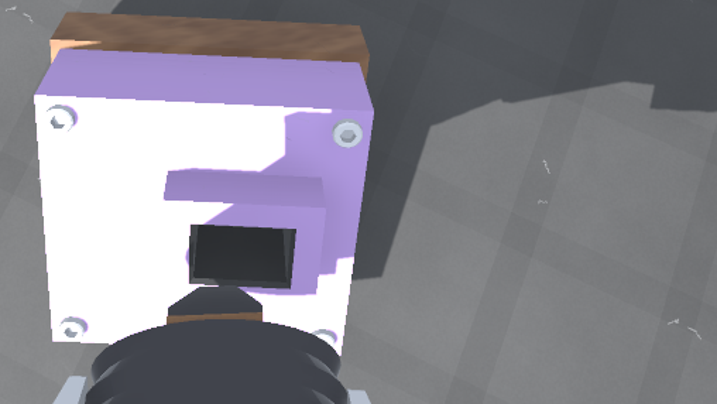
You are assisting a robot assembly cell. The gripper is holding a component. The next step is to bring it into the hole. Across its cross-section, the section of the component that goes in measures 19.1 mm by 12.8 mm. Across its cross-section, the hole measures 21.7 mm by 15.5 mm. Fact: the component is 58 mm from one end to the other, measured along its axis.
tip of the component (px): (217, 296)
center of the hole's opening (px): (241, 257)
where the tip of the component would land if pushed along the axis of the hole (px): (218, 273)
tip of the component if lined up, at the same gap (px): (240, 279)
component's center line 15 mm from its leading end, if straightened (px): (214, 354)

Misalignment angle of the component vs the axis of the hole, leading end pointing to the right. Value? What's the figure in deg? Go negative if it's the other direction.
-1

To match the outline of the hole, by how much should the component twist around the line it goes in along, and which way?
Clockwise, 5°.

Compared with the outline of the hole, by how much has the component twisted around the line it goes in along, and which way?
Anticlockwise, 5°.

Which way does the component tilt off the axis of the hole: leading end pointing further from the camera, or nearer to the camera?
further

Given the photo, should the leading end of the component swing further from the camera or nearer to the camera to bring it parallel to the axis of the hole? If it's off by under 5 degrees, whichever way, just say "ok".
nearer

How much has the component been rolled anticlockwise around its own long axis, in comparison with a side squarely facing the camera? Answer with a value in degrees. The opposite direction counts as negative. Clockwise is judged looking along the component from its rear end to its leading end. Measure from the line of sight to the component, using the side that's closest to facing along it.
4

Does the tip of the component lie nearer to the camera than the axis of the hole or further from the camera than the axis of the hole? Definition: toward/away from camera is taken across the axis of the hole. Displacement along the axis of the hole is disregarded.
further

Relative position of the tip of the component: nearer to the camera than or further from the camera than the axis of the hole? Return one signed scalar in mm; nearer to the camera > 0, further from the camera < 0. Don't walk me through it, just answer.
-5.0
